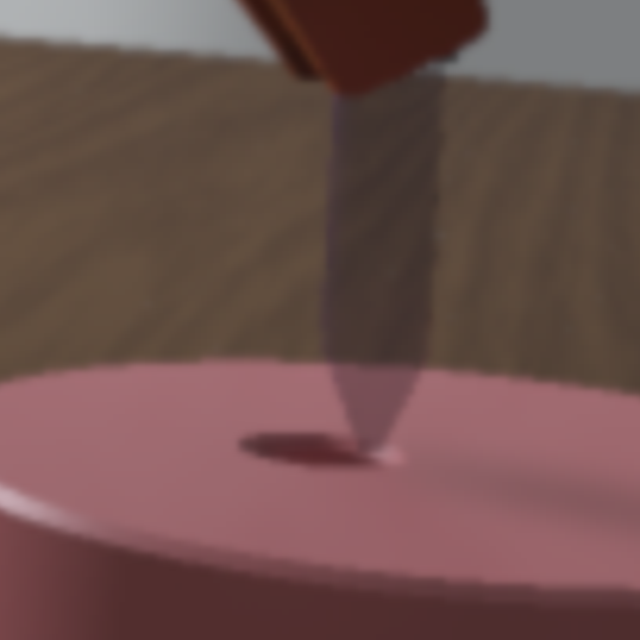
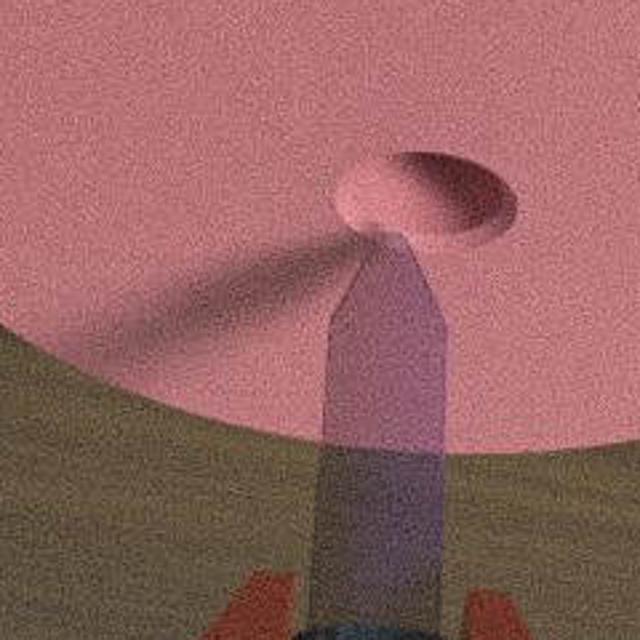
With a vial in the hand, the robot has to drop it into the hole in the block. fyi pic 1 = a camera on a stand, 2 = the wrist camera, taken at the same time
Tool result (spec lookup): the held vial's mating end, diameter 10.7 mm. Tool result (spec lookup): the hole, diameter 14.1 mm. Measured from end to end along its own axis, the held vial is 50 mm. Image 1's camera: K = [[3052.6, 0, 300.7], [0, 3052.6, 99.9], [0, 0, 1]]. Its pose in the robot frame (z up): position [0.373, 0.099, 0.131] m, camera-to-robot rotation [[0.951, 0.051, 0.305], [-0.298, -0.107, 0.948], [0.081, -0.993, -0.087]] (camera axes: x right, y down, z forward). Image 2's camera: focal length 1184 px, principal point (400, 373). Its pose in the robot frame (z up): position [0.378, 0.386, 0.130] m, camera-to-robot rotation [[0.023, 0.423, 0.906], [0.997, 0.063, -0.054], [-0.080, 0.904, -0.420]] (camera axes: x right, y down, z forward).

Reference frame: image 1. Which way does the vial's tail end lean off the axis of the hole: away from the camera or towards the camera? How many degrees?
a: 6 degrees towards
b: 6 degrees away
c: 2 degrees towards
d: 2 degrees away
d
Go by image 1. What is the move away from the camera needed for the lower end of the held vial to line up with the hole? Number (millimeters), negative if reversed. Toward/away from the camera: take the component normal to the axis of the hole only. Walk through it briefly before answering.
Image 1: tip at (370, 446), hole at (321, 450)
Image 2: tip at (392, 237), hole at (426, 206)
Let g be the gap along the axis, d the offset away from image 1's camera, and s the offset to the right in image 1
s ≈ 4.8 mm
In image 1 it looks 0.8 mm out along the axis: 0.98 g + 0.2 d = 0.8
In image 2 it looks -2.9 mm across the axis (right is positive): 0.96 d - 0.28 s = -2.9
Solving: g = 1.1 mm, d = -1.6 mm
Final answer: 1.6
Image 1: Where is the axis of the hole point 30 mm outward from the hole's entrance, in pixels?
(346, 150)
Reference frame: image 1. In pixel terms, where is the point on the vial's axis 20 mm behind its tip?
(381, 244)
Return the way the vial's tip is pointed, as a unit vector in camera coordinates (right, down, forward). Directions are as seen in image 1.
[-0.05, 1.00, 0.05]
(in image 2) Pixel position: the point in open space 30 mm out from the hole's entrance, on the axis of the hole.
(400, 520)
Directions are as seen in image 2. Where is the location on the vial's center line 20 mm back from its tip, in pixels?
(383, 433)
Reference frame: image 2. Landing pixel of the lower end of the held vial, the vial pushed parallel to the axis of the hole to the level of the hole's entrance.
(393, 227)
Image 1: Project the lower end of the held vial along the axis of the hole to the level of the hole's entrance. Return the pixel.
(369, 457)
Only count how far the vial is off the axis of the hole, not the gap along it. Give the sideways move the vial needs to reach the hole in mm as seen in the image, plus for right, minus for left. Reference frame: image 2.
+2.8 mm
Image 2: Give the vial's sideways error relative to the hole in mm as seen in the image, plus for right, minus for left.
-2.8 mm
